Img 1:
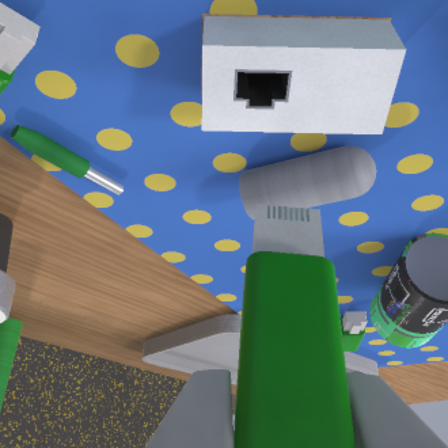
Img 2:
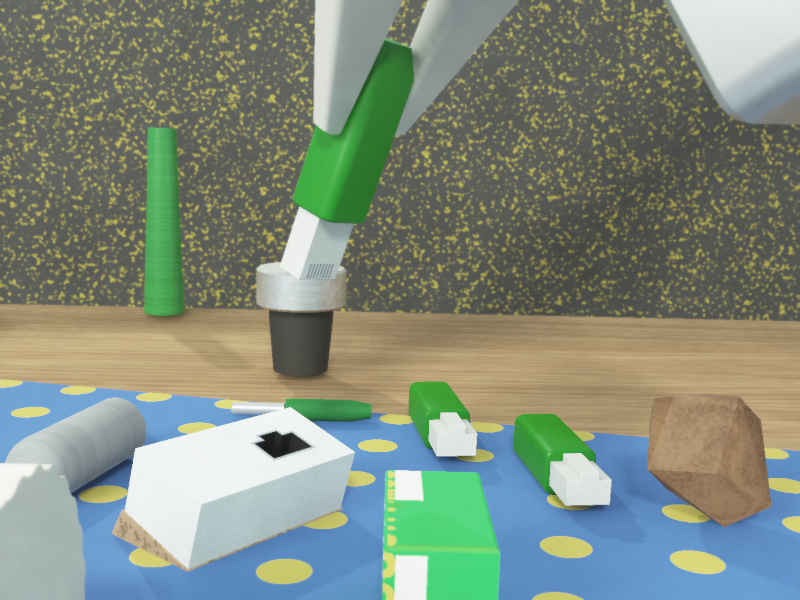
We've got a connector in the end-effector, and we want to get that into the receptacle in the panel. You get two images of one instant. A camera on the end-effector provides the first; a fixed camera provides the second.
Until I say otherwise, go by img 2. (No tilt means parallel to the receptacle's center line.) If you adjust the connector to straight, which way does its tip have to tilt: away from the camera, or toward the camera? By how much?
Away from the camera, 2 degrees
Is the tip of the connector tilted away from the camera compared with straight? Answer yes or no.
no
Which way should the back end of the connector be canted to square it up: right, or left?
It should be canted left.
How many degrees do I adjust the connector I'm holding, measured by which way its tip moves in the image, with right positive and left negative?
6°
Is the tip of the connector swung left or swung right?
It's swung left.
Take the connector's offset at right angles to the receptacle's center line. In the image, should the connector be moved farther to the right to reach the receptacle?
Yes
